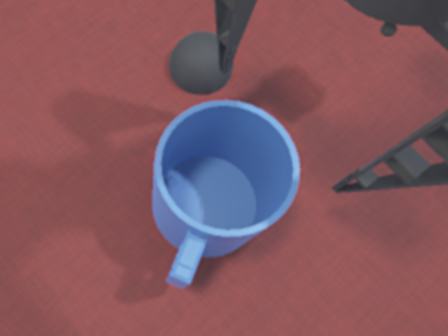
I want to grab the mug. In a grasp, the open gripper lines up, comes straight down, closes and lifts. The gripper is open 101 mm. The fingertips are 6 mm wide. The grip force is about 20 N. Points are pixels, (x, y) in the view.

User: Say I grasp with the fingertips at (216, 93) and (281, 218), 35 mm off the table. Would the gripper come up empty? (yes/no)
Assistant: yes
